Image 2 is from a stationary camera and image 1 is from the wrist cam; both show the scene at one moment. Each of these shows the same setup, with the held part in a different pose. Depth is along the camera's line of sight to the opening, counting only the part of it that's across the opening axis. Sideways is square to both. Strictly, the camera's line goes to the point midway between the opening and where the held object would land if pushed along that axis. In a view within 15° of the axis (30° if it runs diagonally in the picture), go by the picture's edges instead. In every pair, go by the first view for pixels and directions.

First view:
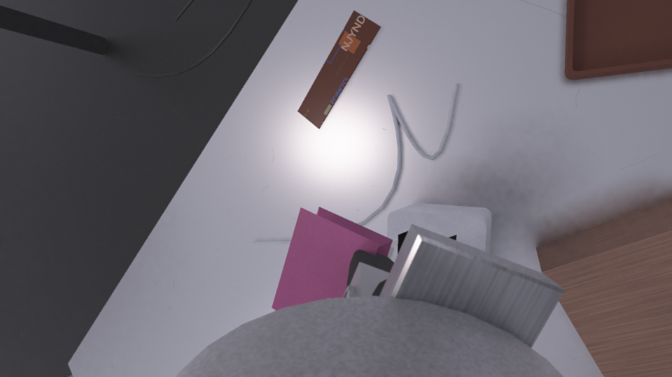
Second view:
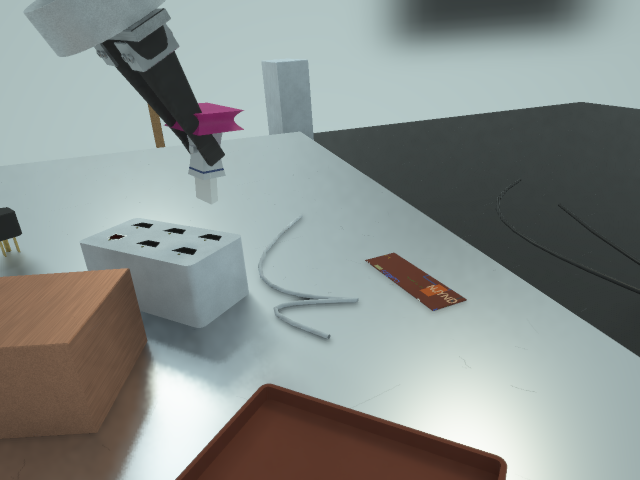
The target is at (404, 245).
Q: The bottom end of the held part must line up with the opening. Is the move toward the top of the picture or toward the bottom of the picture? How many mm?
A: Down, 1.9 mm
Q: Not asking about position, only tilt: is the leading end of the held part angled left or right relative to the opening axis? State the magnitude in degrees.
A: Right, 2°
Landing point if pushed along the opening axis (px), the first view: (402, 242)

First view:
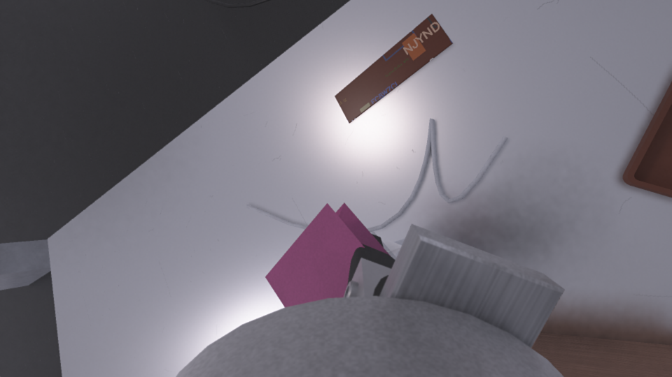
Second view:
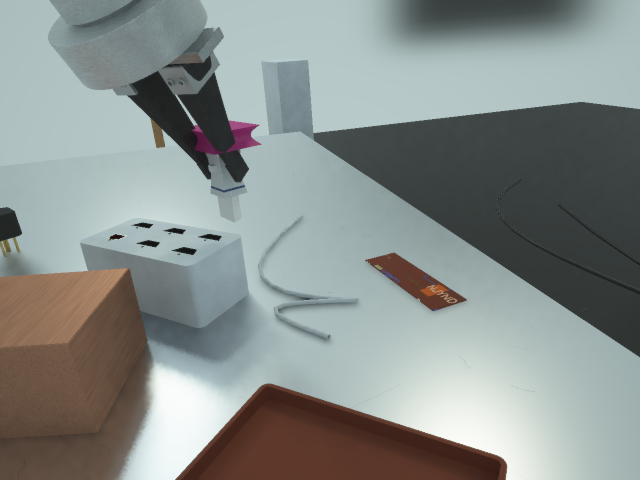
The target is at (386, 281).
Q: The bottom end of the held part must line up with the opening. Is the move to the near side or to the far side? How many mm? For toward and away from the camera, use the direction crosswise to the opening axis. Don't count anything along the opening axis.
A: Far side, 16.4 mm
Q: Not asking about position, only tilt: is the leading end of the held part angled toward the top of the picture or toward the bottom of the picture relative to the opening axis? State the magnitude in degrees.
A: 0°
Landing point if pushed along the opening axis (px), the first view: (397, 248)

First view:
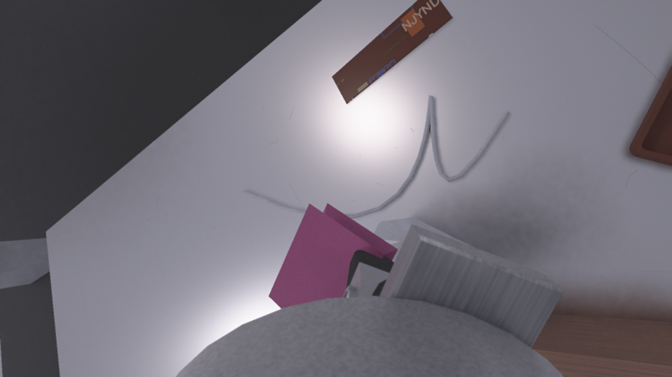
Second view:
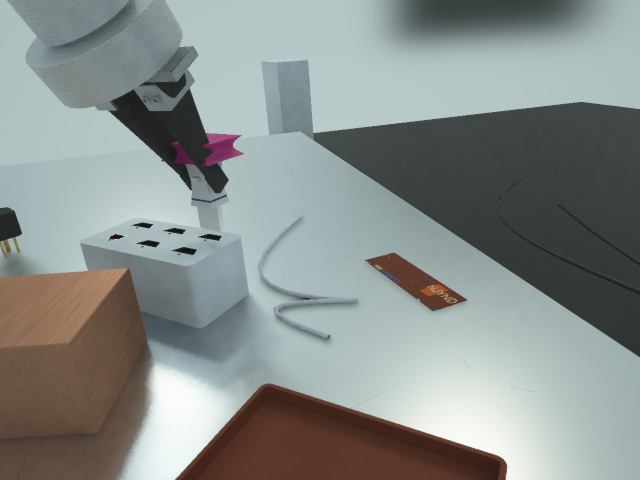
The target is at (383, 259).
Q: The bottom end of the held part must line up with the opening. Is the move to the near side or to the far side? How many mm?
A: Far side, 8.2 mm
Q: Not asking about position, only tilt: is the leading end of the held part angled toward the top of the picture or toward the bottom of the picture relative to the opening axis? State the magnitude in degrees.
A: 0°
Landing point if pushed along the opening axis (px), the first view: (393, 250)

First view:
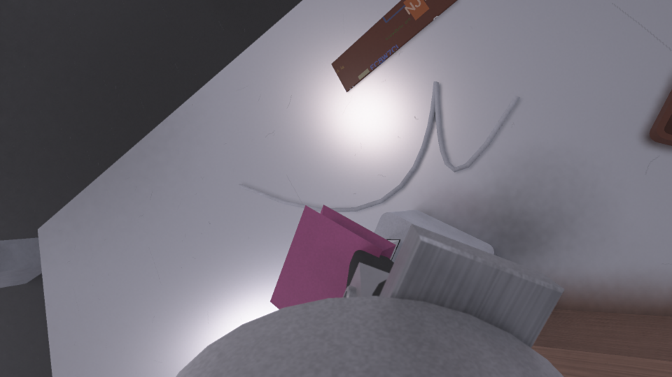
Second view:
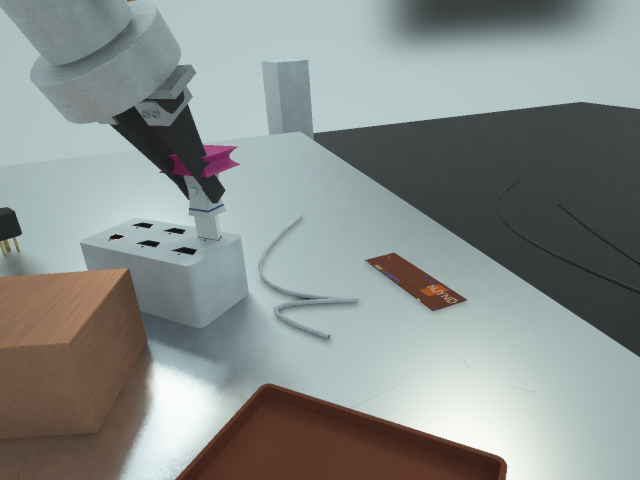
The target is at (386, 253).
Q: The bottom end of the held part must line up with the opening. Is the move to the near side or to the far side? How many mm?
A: 0.0 mm
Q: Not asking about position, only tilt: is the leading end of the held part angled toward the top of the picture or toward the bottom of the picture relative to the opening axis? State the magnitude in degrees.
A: 0°
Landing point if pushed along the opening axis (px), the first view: (386, 253)
